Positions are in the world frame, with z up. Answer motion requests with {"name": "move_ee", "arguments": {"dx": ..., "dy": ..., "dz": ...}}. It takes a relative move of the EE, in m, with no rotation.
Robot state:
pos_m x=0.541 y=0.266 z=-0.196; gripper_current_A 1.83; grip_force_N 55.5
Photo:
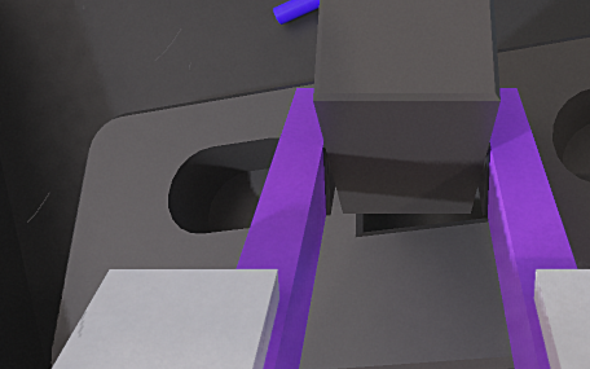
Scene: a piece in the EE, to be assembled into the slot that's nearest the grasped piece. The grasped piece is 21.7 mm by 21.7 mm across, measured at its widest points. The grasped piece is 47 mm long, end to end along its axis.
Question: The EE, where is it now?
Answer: x=0.541 y=0.266 z=-0.196

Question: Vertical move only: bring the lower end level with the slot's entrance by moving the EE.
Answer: {"name": "move_ee", "arguments": {"dx": 0.000, "dy": 0.000, "dz": -0.007}}
